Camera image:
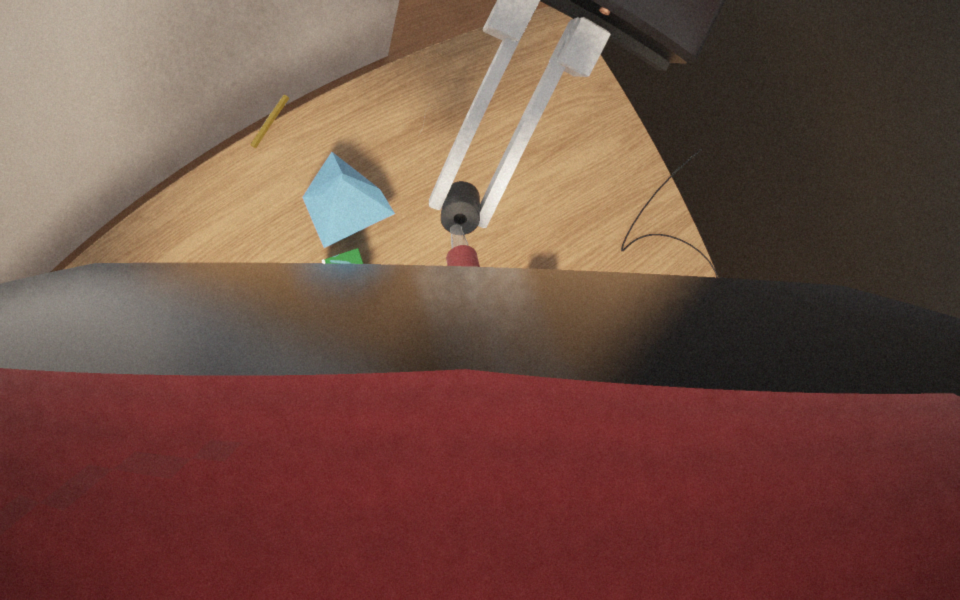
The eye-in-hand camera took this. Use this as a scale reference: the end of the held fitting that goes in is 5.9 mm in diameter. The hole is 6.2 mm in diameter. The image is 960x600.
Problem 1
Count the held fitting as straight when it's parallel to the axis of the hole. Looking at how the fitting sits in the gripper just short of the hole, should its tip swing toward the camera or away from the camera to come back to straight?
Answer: Its tip should swing 4° away from the camera.
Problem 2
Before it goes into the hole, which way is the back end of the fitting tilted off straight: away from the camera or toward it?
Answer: The back end is tilted 4° away from the camera.
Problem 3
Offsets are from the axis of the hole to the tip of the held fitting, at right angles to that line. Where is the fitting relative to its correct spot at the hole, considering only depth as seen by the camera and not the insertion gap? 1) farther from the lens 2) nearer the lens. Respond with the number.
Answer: 1
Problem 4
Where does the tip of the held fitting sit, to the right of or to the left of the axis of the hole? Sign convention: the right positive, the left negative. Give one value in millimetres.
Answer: -1.7
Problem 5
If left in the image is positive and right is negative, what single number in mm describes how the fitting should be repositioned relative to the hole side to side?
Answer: -1.7 mm
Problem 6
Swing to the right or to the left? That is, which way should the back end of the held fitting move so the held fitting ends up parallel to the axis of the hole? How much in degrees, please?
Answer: 9° left
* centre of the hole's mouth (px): (460, 219)
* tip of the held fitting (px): (455, 228)
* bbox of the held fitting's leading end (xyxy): [450, 223, 461, 233]
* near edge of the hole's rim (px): (460, 213)
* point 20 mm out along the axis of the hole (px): (458, 241)
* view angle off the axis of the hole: 31°
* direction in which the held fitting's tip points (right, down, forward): [-0.16, -0.71, 0.69]
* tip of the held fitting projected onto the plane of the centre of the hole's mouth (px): (456, 224)
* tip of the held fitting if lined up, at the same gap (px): (459, 223)
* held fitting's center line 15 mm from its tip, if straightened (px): (454, 245)
